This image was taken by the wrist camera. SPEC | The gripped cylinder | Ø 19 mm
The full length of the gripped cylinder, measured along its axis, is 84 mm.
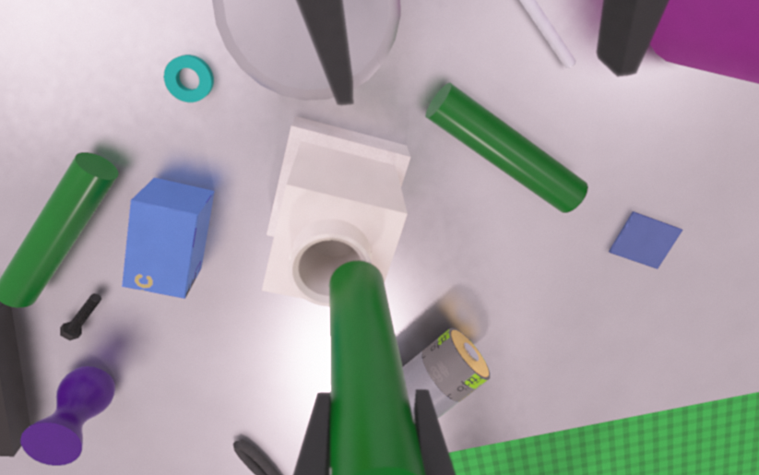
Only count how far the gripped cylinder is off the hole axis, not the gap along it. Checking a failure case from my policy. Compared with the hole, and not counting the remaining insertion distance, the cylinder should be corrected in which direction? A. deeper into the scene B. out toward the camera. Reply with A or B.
B
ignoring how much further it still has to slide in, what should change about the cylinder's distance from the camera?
make it closer
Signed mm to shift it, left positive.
9.1 mm
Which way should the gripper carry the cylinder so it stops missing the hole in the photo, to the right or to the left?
It should carry it to the left.
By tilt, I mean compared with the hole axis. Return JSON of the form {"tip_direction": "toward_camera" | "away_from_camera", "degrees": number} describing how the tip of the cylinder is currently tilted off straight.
{"tip_direction": "away_from_camera", "degrees": 2}
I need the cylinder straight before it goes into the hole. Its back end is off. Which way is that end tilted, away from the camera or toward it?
Toward the camera.
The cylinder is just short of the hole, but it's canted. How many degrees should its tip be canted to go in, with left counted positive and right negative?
-3°
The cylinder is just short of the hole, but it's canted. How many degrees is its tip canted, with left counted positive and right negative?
+3°
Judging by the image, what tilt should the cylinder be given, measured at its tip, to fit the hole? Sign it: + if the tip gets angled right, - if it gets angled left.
3°
